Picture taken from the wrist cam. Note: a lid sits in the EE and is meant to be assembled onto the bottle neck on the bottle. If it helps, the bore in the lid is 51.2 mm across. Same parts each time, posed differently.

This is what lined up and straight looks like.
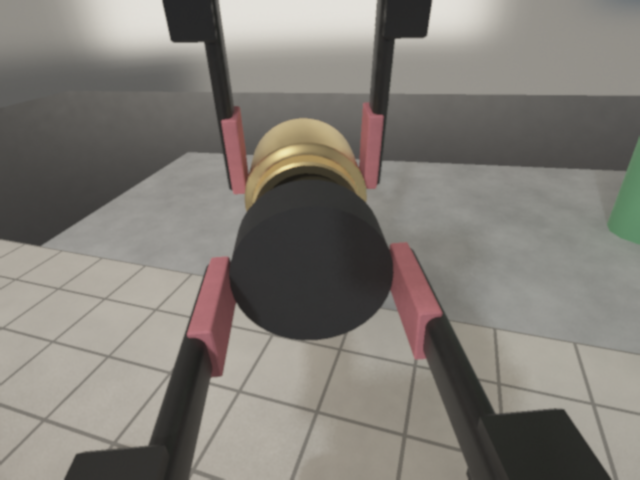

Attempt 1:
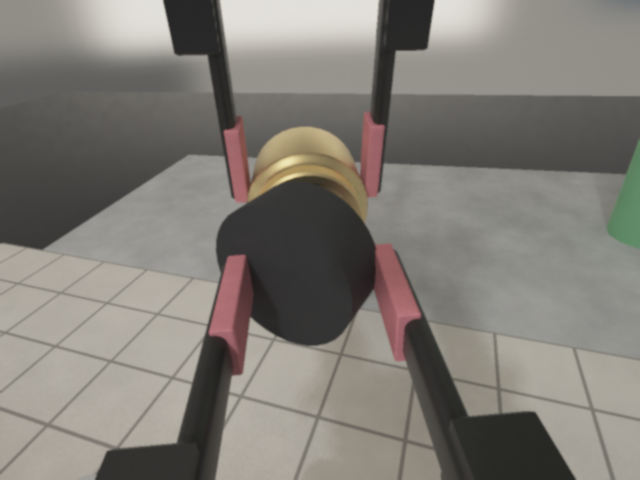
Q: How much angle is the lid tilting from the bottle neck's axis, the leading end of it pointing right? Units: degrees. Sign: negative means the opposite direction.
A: 33

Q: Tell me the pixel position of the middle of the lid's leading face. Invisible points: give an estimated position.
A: [311, 250]

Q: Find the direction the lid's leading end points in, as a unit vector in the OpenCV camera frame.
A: [0.49, -0.46, 0.74]

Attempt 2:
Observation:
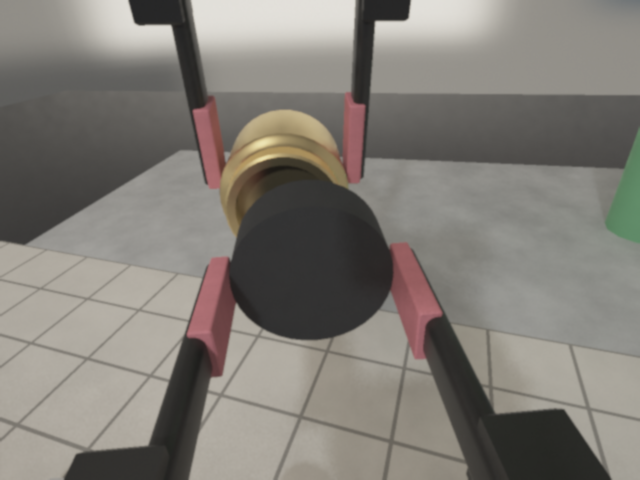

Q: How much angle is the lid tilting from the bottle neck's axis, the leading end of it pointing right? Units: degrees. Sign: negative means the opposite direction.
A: 0

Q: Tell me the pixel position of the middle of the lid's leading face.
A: [309, 246]

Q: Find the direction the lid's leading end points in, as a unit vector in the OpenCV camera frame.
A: [-0.06, -0.51, 0.86]

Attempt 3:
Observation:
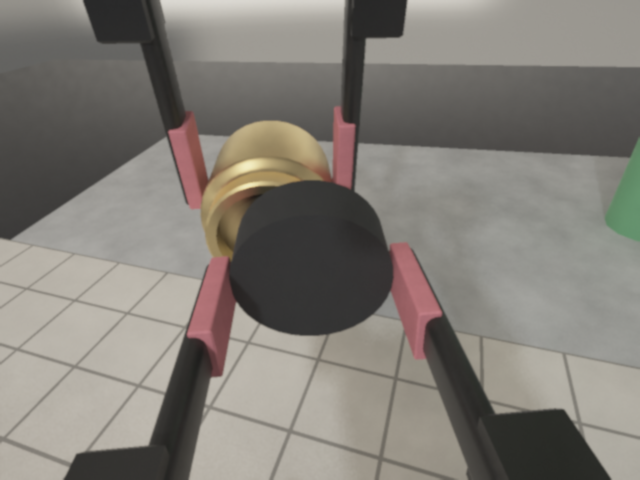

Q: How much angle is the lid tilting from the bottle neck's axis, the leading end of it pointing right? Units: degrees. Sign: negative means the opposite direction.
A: 1

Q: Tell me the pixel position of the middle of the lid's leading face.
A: [310, 243]

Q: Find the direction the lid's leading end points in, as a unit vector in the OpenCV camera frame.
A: [-0.04, -0.60, 0.80]

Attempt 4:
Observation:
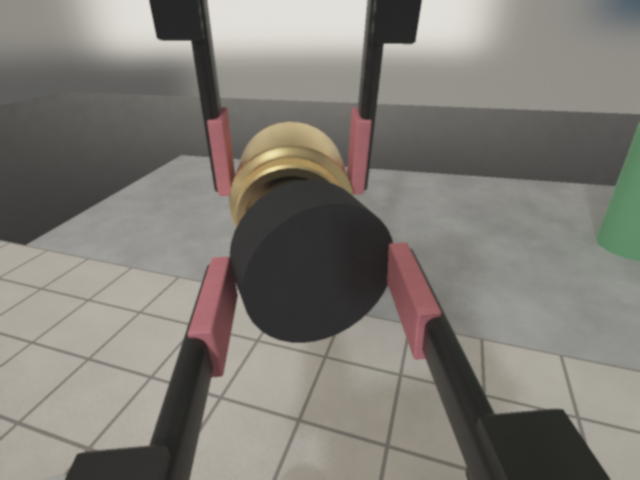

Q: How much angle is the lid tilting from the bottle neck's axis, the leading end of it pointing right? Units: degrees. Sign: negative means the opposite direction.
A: -18

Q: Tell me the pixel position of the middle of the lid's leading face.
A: [302, 248]

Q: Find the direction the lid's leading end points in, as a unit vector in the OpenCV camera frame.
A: [-0.37, -0.46, 0.80]

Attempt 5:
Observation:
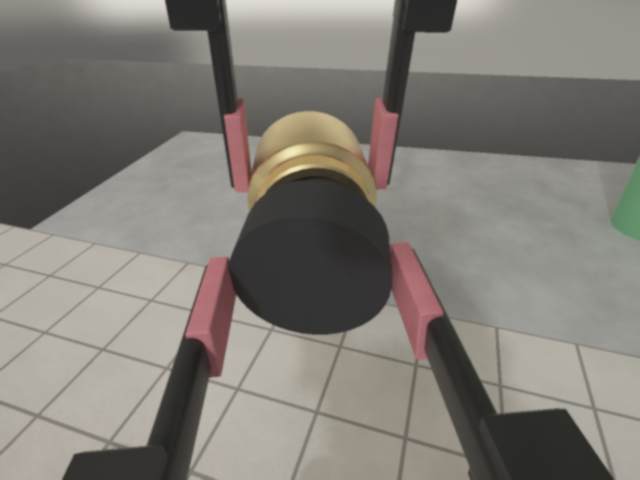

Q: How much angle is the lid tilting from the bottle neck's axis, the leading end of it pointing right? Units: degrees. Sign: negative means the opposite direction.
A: 10

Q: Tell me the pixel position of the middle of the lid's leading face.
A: [315, 243]

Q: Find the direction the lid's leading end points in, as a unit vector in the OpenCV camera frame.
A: [0.10, -0.63, 0.77]

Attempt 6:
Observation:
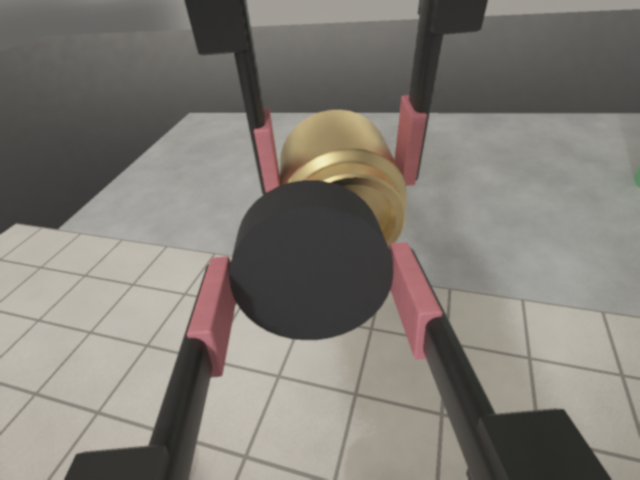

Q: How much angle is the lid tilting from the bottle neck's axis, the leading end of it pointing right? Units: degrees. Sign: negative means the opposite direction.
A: 0

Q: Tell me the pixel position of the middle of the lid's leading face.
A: [309, 246]

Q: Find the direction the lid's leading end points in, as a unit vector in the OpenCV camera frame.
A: [-0.06, -0.51, 0.86]

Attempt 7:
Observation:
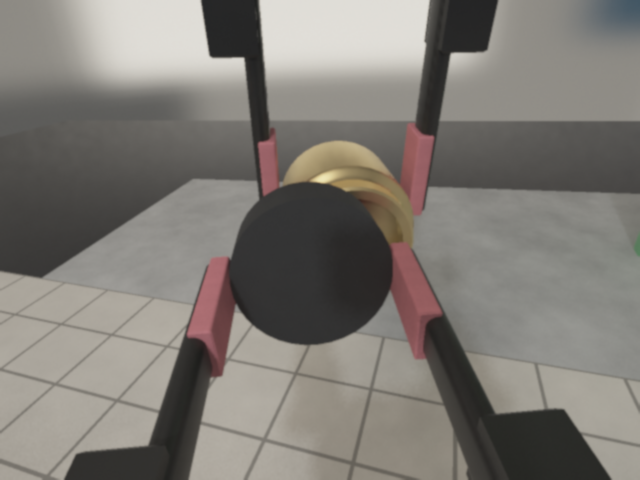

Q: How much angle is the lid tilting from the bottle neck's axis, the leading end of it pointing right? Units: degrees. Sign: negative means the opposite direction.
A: -2

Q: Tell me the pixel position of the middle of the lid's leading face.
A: [308, 251]

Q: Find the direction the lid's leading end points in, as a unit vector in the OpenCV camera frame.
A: [-0.09, -0.37, 0.92]
